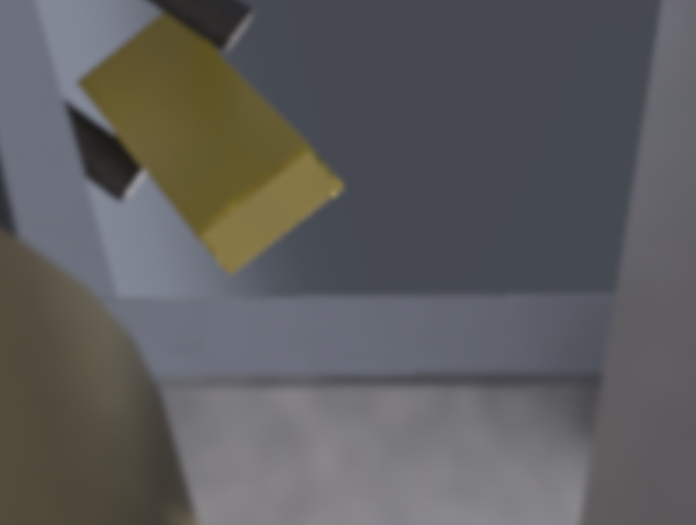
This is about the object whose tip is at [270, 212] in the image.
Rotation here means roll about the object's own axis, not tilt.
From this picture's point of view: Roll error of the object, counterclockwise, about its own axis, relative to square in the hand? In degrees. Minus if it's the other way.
-22
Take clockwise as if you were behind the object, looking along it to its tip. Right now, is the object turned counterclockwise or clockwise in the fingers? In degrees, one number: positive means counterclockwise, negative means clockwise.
22
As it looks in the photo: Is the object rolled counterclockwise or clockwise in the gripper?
Clockwise
